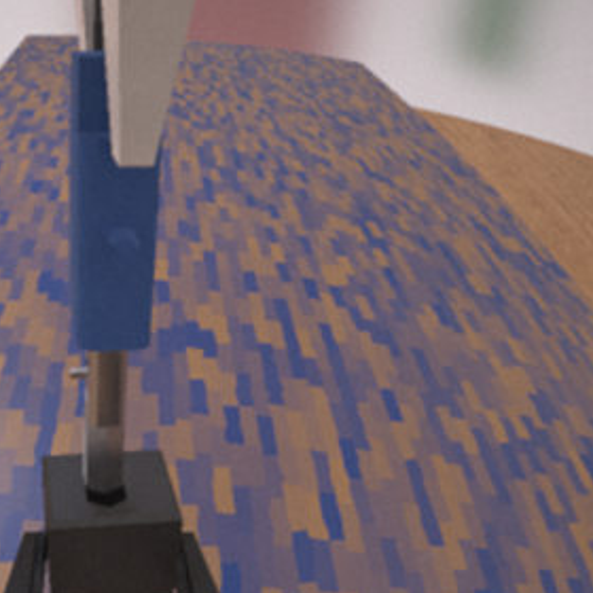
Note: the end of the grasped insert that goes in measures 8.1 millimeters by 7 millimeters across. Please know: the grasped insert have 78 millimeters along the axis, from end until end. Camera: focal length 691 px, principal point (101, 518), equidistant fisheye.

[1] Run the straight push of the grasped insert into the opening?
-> Not yet. Move the grasped insert 1 mm right and 1 mm towards the camera. Then push it straight in.
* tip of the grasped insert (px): (102, 480)
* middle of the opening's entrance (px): (105, 492)
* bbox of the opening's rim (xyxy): [84, 478, 127, 507]
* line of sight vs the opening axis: 50 deg
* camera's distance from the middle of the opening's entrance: 13.5 cm
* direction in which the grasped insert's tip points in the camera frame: [-0.02, 0.74, 0.67]
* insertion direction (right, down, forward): [-0.02, 0.74, 0.67]
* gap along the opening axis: 2 mm
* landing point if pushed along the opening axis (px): (102, 488)
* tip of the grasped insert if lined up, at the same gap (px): (106, 485)
